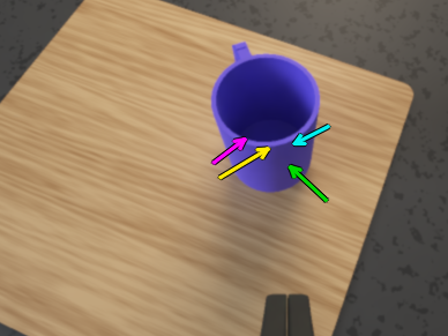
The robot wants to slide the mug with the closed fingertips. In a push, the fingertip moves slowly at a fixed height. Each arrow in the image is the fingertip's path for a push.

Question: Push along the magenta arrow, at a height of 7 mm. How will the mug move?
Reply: It slides, and turns clockwise by about 15° (seen from above).
